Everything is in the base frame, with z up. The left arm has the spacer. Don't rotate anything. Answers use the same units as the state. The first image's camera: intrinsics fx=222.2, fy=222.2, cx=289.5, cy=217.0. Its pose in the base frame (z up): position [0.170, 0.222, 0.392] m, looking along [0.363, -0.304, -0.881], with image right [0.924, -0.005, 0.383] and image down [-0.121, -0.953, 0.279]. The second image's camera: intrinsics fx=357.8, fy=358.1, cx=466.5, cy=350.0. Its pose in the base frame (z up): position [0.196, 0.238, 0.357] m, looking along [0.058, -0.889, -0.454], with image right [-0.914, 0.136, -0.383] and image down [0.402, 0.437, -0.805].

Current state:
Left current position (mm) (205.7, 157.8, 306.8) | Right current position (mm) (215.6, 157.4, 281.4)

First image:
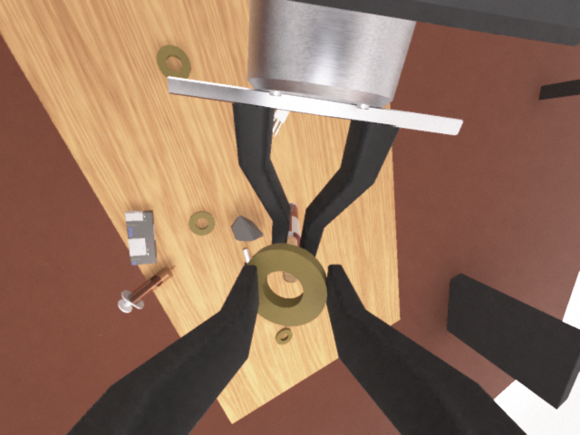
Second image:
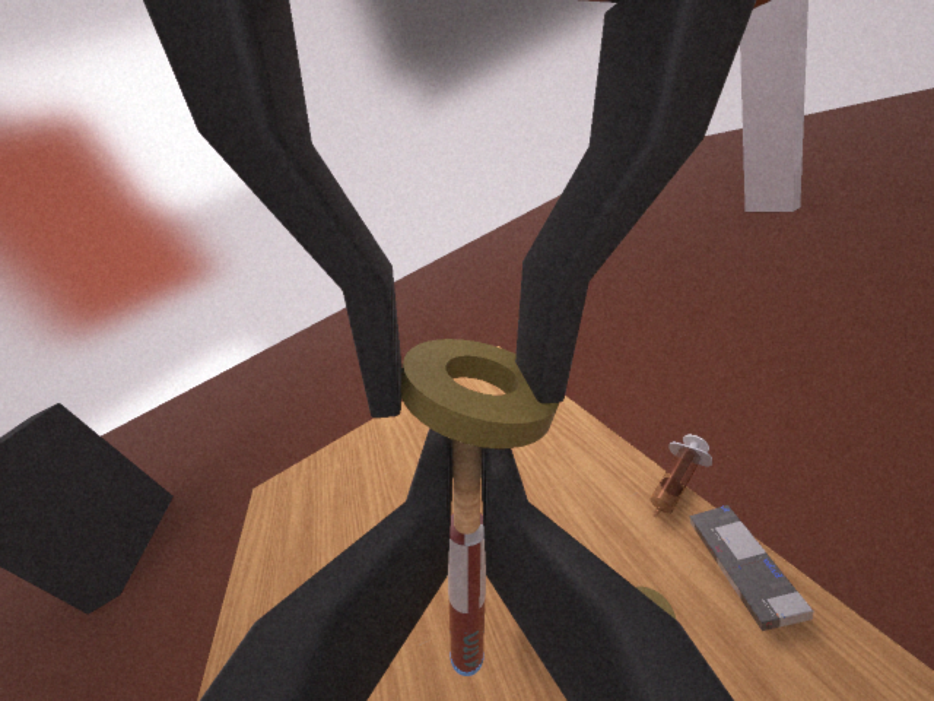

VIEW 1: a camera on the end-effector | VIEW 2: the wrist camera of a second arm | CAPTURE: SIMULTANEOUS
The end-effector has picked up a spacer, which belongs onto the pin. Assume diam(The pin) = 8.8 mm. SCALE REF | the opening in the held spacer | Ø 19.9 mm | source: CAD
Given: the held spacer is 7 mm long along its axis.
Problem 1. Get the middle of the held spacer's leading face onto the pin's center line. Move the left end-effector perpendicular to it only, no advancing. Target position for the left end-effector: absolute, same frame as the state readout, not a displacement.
(208.0, 157.2, 307.8)

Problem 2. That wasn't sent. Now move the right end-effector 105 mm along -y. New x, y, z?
(215.6, 52.4, 281.4)
